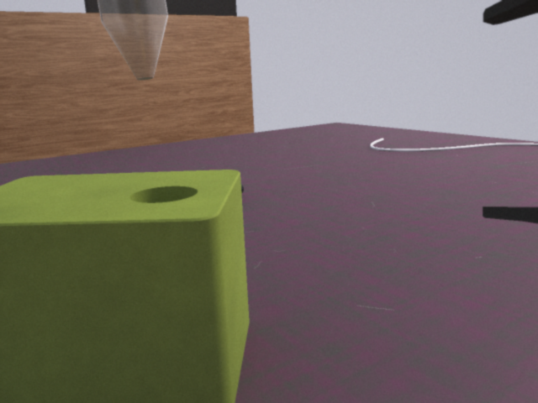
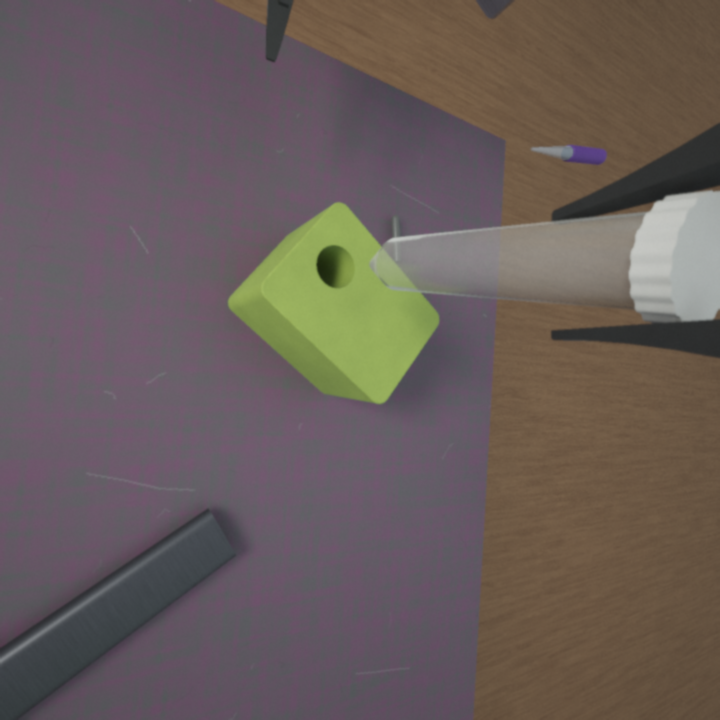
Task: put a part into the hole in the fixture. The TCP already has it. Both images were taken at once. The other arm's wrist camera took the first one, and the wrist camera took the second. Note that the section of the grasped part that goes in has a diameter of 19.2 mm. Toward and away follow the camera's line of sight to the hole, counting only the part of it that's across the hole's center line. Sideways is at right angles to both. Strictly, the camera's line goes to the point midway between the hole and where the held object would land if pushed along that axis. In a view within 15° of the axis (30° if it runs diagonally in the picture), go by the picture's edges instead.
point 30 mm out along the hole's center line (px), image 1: [153, 94]
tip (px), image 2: [374, 264]

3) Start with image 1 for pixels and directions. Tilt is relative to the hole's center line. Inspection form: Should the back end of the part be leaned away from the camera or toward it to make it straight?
The back end should be leaned 9° toward the camera.
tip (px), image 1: [145, 78]
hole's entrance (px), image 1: [164, 194]
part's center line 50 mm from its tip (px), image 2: [459, 263]
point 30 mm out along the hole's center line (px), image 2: [368, 253]
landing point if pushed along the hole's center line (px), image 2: [335, 277]
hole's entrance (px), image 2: [335, 266]

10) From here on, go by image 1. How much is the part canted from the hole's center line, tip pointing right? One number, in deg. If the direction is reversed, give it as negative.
4

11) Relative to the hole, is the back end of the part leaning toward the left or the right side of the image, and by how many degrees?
Toward the left side, 4 degrees

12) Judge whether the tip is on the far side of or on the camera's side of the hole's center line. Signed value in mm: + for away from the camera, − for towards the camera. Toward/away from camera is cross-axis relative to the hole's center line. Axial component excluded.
4.8

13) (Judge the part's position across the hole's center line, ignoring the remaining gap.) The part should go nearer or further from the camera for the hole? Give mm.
Nearer, 4.8 mm.

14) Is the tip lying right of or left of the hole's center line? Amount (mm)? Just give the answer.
left, 2.0 mm
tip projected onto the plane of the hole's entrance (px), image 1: [157, 191]
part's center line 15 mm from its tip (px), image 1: [136, 27]
